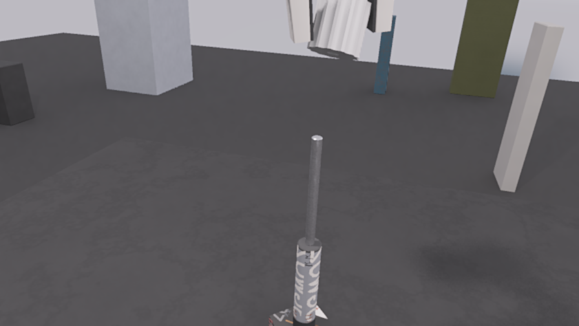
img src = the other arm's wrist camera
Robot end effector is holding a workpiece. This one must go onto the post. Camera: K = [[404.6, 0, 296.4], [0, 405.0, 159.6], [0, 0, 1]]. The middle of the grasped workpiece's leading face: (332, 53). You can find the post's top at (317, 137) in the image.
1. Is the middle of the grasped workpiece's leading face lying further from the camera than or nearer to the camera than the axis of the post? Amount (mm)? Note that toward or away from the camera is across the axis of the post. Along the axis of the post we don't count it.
7.9 mm further
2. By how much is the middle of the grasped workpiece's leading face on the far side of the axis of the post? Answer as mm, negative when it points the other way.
7.9
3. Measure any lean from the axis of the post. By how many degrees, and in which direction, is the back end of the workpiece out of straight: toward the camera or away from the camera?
18°, away from the camera
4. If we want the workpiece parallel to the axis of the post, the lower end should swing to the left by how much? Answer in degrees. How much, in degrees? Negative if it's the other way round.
-9
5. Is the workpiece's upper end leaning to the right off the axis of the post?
yes
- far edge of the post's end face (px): (317, 135)
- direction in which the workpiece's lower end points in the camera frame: [-0.22, 0.97, 0.12]
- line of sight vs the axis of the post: 69 deg
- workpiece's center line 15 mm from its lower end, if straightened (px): (335, 18)
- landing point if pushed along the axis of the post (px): (326, 132)
